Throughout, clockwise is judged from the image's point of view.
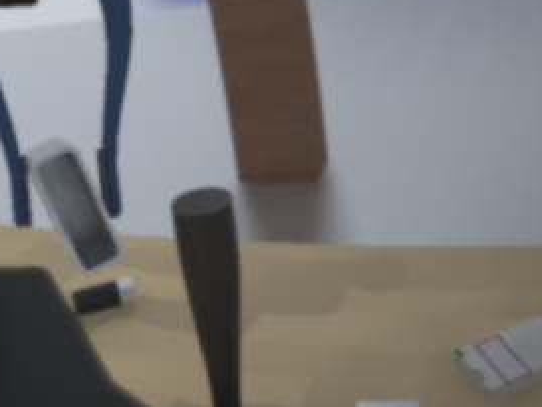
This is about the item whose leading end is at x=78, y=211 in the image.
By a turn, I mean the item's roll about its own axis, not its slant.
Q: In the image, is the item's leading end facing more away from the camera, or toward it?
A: toward
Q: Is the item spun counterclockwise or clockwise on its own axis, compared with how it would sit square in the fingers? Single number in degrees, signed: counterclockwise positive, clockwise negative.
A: 21.3
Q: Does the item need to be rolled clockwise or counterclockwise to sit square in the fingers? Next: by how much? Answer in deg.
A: clockwise, 21.3°
